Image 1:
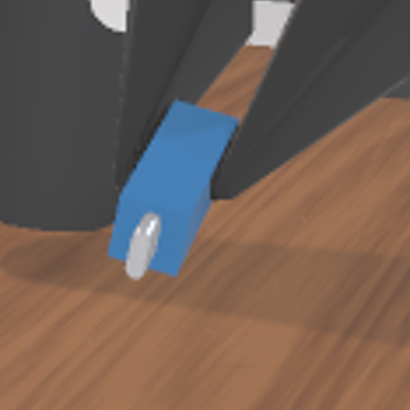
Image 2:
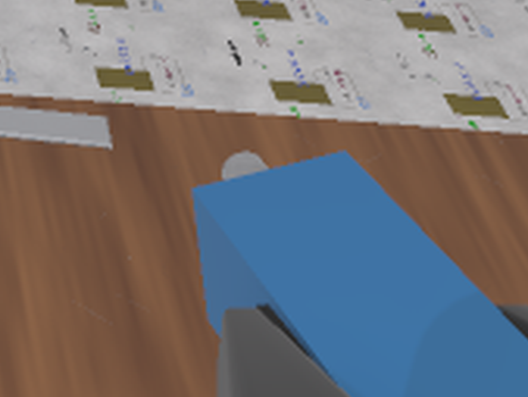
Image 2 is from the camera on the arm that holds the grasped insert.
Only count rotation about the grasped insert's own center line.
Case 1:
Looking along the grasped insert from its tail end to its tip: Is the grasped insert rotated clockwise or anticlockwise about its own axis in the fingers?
anticlockwise
